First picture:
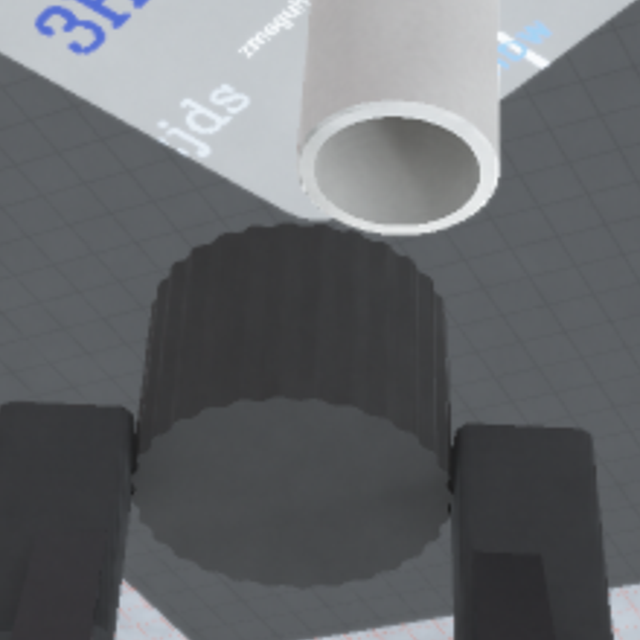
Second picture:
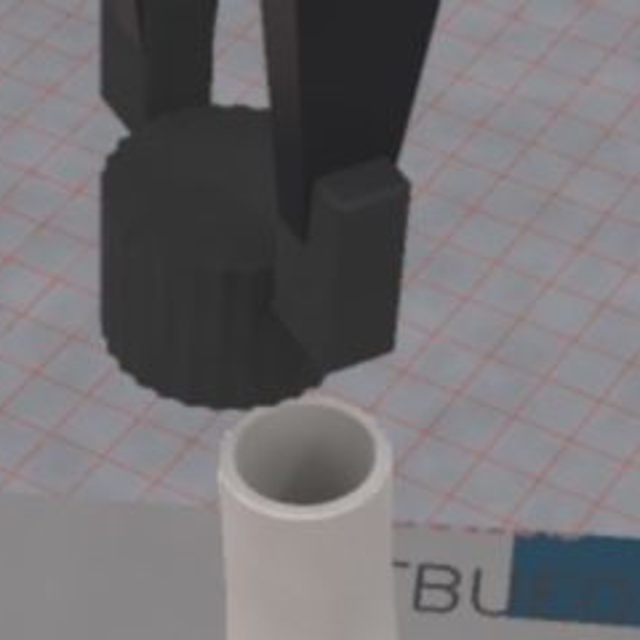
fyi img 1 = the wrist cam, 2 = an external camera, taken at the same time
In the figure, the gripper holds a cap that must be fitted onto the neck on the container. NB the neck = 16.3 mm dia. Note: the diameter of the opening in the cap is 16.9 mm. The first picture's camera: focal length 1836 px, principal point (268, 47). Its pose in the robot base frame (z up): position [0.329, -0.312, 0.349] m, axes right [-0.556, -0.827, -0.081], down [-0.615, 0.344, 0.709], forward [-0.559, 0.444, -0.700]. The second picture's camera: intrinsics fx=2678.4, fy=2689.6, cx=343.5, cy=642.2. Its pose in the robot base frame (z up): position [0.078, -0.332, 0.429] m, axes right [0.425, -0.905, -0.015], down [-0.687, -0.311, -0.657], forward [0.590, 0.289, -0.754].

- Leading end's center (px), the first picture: (298, 324)
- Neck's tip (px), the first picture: (396, 173)
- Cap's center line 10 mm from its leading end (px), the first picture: (294, 430)
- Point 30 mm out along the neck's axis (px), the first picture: (382, 504)
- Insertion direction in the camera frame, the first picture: [0.08, -0.71, 0.70]
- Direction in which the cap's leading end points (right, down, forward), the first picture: [0.05, -0.66, 0.75]
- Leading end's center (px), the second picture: (226, 324)
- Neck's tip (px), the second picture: (305, 454)
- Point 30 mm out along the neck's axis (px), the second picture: (295, 201)
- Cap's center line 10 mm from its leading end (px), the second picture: (229, 238)
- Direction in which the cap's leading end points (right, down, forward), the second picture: [-0.06, 0.66, 0.75]
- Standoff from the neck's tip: 12.6 mm
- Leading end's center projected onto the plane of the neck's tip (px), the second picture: (232, 424)
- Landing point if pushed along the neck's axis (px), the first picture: (309, 198)

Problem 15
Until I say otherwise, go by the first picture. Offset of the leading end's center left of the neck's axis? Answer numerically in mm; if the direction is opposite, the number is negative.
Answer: +6.9

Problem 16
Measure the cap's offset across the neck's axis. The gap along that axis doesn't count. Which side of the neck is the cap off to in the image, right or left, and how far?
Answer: Left, 6.9 mm

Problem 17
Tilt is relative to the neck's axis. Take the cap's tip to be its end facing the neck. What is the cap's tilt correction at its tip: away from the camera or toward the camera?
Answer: The tip needs 4° toward the camera.

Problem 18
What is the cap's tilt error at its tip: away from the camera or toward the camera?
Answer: The tip is off by 4° away from the camera.

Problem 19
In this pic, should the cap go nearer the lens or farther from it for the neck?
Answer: Nearer

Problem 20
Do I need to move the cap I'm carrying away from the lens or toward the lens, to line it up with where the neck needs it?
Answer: I need to move it toward the lens.

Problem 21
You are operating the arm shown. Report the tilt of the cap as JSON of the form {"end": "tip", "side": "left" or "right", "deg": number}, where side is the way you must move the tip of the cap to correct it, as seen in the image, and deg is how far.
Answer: {"end": "tip", "side": "right", "deg": 2}

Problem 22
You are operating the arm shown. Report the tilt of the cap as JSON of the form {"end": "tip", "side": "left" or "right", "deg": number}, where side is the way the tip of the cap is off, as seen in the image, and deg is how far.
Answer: {"end": "tip", "side": "left", "deg": 2}

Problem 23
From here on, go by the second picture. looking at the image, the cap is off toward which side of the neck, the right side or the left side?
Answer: the left side

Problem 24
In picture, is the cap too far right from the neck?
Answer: No
